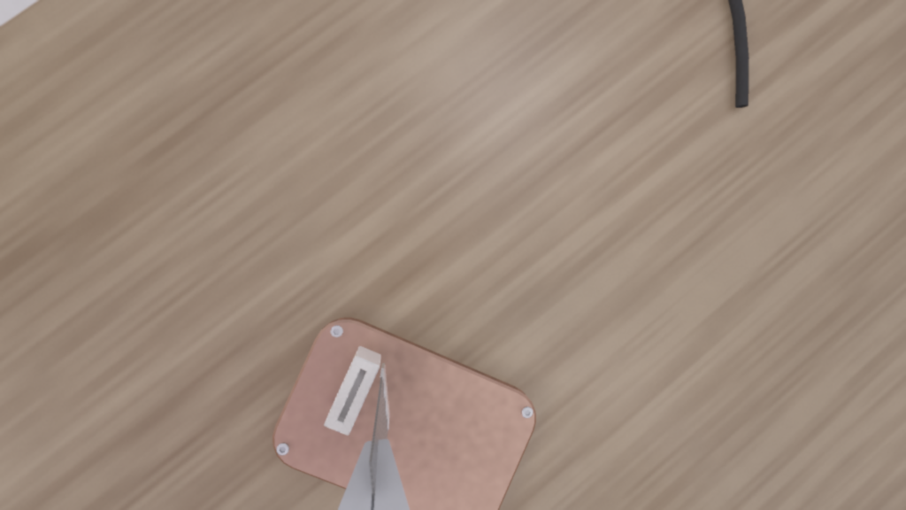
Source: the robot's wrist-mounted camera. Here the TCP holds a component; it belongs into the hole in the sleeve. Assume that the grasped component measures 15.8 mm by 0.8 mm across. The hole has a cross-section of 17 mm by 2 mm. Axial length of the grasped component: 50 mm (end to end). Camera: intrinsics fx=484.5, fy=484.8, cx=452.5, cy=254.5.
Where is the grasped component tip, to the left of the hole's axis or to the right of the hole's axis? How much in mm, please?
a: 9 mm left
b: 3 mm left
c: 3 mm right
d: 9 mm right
d
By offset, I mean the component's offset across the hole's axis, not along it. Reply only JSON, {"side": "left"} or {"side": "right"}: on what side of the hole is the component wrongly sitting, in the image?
{"side": "right"}
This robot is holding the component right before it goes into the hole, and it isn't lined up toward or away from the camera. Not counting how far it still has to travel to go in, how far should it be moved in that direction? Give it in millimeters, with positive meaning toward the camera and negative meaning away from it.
-6 mm
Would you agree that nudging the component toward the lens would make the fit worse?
Yes
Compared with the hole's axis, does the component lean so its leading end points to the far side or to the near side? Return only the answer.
Near side
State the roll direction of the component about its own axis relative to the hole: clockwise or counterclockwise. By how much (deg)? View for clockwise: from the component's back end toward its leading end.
Counterclockwise, 29°
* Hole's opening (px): (351, 396)
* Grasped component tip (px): (386, 388)
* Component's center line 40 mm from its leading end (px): (377, 469)
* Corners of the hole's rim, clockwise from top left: (360, 368), (366, 371), (343, 423), (337, 420)
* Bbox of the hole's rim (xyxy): [337, 368, 366, 423]
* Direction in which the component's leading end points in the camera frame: [-0.09, -0.16, 0.98]
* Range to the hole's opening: 15.6 cm
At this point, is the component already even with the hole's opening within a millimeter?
No
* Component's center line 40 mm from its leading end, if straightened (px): (381, 442)
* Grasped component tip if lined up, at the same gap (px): (350, 402)
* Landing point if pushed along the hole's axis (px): (386, 383)
